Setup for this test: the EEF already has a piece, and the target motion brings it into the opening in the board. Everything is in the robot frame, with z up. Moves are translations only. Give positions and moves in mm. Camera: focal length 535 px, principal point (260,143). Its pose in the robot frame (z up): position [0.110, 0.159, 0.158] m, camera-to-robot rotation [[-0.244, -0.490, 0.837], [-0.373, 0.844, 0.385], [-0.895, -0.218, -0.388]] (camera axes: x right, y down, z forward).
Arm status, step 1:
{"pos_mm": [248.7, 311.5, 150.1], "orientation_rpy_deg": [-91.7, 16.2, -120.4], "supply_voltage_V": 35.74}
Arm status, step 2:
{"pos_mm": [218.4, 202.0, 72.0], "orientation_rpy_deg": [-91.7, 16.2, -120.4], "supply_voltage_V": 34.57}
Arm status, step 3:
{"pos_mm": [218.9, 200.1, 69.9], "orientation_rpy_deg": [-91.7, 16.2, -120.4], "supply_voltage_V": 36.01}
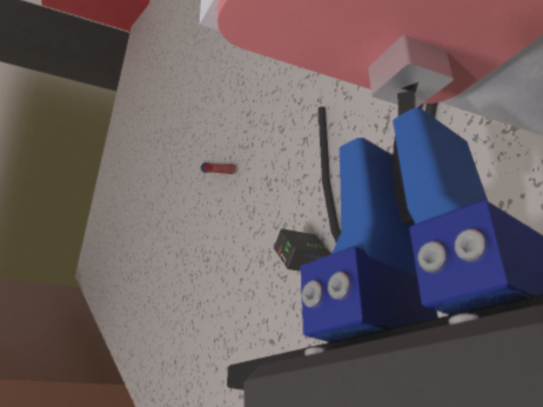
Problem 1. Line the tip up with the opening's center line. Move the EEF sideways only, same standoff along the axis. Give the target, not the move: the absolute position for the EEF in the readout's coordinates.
[218.1, 198.9, 69.6]
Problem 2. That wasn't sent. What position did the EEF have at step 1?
[248.7, 311.5, 150.1]
